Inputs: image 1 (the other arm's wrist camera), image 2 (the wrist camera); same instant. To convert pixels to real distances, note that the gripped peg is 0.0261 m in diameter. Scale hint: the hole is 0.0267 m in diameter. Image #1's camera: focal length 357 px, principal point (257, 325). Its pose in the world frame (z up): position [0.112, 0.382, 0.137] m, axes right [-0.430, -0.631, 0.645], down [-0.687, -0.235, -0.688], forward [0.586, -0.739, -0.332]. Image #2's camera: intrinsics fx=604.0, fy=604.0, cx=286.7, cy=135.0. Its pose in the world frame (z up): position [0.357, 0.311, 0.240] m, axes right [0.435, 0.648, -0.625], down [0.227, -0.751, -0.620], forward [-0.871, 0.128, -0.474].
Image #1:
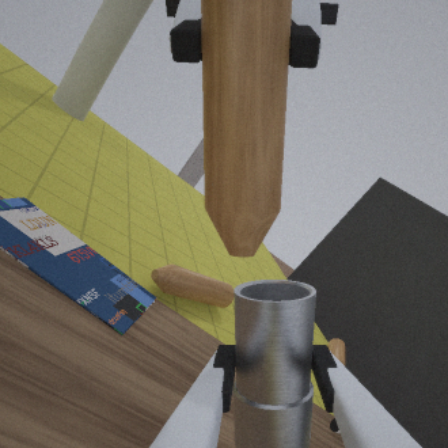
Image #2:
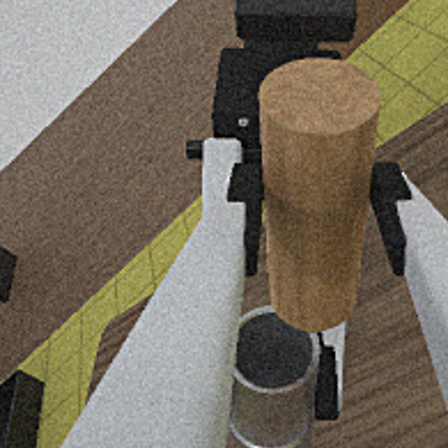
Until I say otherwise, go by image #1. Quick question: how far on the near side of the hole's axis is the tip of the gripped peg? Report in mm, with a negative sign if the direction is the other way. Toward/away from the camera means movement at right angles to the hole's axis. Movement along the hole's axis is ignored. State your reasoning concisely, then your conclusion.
Image #1: tip at (241, 254), hole at (274, 289)
Image #2: tip at (311, 319), hole at (272, 347)
Let g be the gap along the axis, d the offset away from image #1's camera, and s the offset to the right in image #1
s ≈ -12.2 mm
In image #1 it looks 12.3 mm out along the axis: 0.96 g + 0.27 d + 0.01 s = 12.3
In image #2 it looks 8.3 mm out along the axis: 0.49 g - 0.87 d + 0.01 s = 8.3
Solving: g = 13.5 mm, d = -2.1 mm
=> 2.1

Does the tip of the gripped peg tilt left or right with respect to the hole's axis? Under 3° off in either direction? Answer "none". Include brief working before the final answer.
Tip at (241, 254)
50 mm back along its center line: (245, 93)
If it were straight, that would be at (239, 92)
The difference has a component of 5.7 px right
At about 3.23 px/mm, that's 5.7 / 3.23 = 1.8 mm
Its tail end leans asin(1.8 / 50) = 2° that way, so its tip points left
=> none

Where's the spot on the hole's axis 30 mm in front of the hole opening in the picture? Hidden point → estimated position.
(276, 206)

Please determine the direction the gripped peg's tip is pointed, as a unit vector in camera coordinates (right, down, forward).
[-0.04, 0.93, 0.36]

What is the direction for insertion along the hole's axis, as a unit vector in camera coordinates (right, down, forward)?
[0.00, 0.93, 0.37]

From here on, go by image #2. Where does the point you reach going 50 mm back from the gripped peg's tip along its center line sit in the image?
(315, 217)

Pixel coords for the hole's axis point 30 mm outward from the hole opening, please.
(273, 294)

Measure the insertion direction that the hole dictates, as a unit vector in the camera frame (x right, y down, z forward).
[-0.03, 0.75, 0.66]

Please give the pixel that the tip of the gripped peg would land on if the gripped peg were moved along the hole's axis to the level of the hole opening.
(309, 342)

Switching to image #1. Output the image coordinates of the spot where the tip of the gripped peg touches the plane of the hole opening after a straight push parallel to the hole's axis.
(242, 291)

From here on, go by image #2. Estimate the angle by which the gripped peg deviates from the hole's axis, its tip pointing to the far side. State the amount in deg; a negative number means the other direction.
1
